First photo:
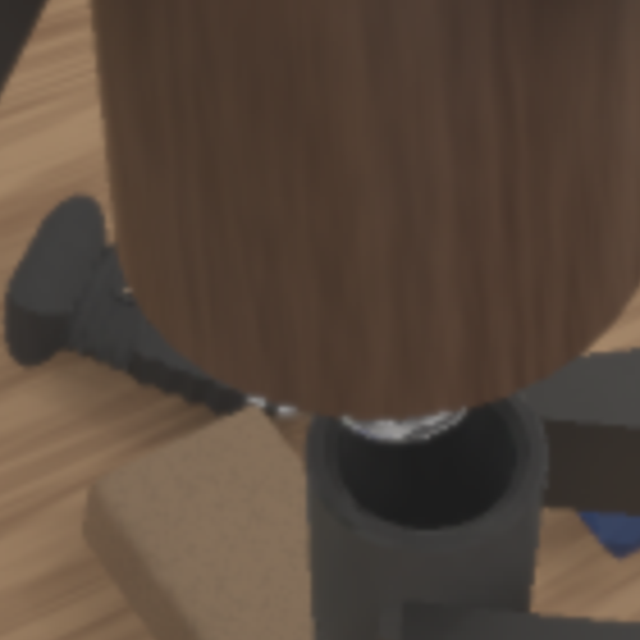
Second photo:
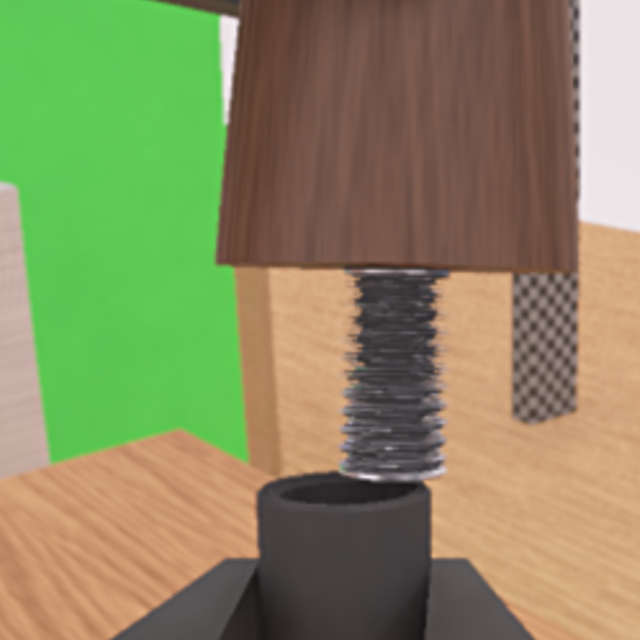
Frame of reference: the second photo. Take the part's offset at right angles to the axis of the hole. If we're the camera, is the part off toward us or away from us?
away from us
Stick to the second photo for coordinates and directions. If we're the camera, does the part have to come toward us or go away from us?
toward us
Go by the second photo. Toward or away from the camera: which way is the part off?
Away from the camera
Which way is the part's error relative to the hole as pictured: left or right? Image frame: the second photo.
Right
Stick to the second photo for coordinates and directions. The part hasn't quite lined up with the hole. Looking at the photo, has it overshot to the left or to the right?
It has overshot to the right.
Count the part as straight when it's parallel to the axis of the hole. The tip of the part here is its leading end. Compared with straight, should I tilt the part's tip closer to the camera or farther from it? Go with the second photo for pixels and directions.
Farther from the camera.
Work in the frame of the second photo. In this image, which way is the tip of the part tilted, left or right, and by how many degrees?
Left, 2 degrees
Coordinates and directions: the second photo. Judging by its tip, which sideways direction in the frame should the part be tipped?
Right
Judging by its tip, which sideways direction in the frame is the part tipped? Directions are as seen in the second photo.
Left
